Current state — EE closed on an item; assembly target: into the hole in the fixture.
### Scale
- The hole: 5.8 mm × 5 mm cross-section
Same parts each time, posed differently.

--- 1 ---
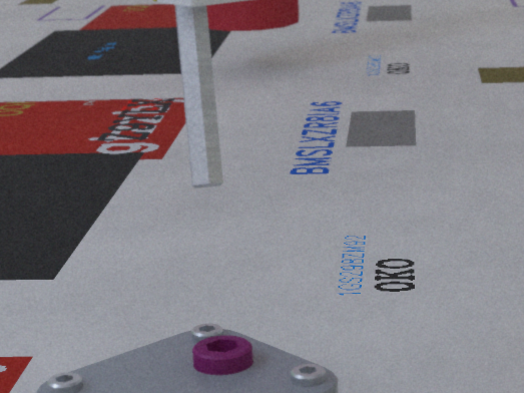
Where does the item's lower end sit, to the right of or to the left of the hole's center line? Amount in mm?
0.8 mm left
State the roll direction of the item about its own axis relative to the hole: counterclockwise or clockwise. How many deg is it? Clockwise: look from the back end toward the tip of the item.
2 deg clockwise
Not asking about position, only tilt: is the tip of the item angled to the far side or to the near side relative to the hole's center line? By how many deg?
19 deg to the near side

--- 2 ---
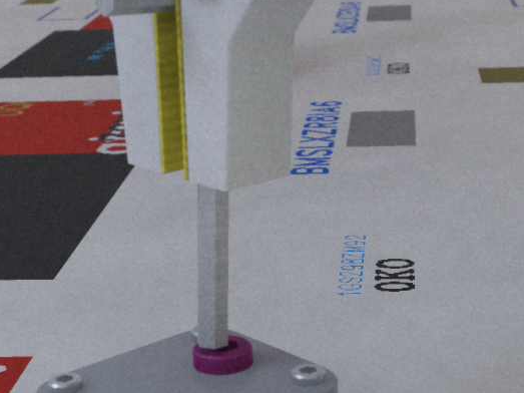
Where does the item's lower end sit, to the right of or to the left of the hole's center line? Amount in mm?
1.6 mm left
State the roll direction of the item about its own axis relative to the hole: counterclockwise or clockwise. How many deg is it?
0 deg
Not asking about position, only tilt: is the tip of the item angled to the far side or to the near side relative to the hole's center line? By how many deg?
2 deg to the near side

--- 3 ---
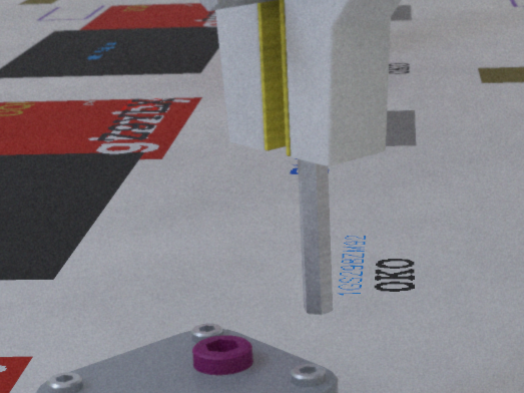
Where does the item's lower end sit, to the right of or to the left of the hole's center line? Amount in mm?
16.4 mm right
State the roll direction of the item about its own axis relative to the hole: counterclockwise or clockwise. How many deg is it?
0 deg
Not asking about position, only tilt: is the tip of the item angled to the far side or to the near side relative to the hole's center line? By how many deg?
0 deg

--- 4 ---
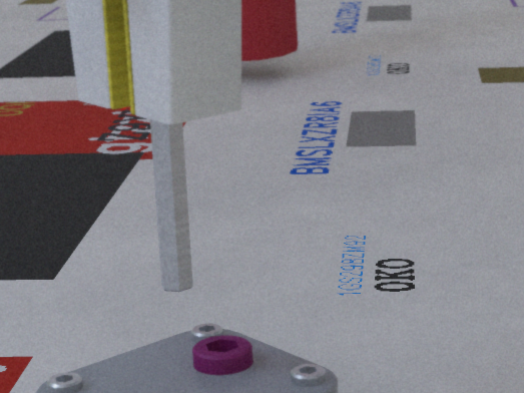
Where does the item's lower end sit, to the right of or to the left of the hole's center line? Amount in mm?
6.5 mm left
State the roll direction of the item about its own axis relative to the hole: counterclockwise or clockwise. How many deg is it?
1 deg counterclockwise
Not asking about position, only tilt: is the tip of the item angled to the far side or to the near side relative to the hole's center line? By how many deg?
0 deg

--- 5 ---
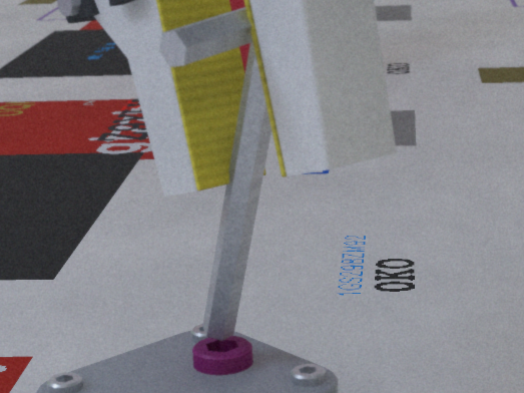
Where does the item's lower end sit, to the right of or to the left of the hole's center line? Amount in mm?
0.6 mm left
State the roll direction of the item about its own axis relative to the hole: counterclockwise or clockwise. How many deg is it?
8 deg counterclockwise
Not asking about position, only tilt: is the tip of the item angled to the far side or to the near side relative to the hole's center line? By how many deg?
17 deg to the far side

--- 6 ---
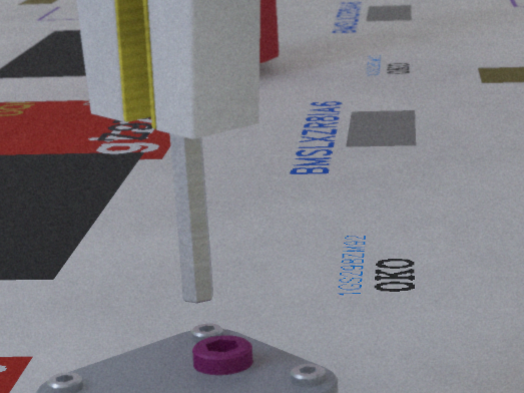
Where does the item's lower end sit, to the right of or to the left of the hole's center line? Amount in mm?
3.3 mm left
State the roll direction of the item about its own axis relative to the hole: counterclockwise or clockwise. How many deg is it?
14 deg clockwise
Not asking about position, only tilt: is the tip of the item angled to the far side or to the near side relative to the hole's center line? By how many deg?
3 deg to the near side

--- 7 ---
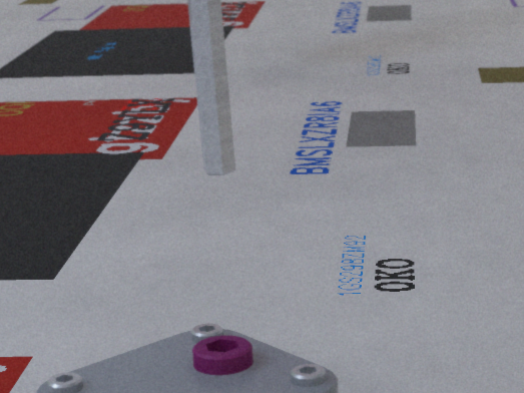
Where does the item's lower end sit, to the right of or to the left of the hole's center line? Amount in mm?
1.3 mm right
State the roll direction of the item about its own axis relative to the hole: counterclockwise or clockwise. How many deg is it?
2 deg counterclockwise
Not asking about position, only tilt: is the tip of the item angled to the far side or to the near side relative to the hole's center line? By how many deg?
1 deg to the far side

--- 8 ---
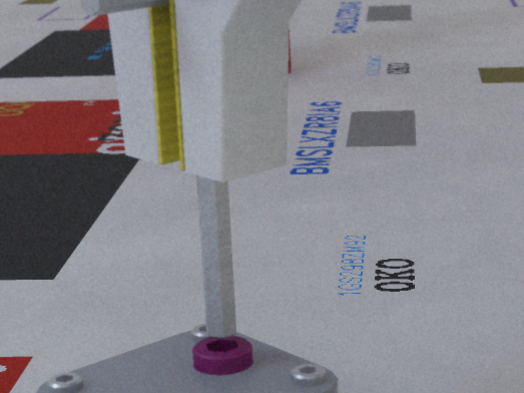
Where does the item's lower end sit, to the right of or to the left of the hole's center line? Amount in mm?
0.0 mm
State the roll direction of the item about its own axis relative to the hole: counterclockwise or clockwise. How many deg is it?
0 deg
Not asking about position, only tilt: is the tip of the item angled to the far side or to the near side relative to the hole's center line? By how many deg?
0 deg
